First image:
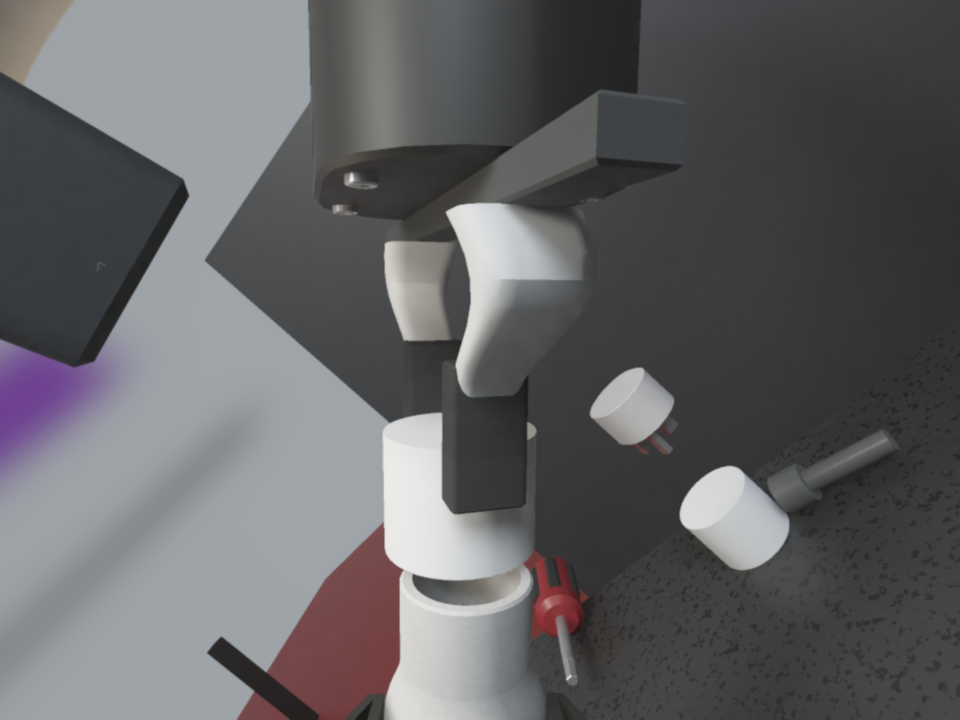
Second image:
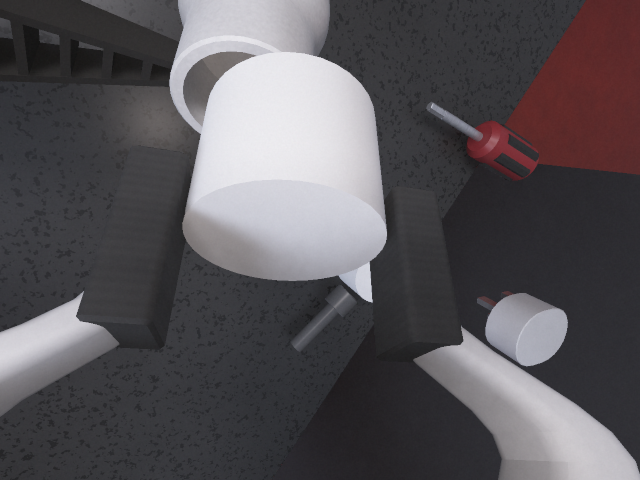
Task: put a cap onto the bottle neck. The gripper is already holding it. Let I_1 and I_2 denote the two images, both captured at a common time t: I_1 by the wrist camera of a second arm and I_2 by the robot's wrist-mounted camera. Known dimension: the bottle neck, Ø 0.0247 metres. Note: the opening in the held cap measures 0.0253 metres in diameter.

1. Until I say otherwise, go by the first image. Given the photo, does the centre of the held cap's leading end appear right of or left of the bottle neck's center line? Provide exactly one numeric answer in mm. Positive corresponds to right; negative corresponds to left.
-1.3
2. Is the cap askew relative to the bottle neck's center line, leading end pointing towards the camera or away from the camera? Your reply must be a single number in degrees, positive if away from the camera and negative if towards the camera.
0
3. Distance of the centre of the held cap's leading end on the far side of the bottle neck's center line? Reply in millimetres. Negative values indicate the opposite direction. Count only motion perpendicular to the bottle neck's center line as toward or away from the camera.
9.0
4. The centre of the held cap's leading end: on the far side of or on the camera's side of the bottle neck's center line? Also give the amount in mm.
9.0 mm to the far side
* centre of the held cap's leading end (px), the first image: (460, 543)
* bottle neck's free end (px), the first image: (466, 575)
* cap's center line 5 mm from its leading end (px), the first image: (460, 519)
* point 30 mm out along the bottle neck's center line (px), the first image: (467, 417)
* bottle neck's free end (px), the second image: (243, 104)
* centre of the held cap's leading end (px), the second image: (292, 127)
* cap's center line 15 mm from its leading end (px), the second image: (288, 194)
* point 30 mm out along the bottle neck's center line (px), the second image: (221, 257)
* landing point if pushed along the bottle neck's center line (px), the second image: (292, 118)
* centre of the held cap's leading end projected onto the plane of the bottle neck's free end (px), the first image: (460, 553)
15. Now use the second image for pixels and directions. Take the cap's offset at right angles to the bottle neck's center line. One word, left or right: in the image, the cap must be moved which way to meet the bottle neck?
left
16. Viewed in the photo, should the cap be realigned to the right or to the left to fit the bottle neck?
Left
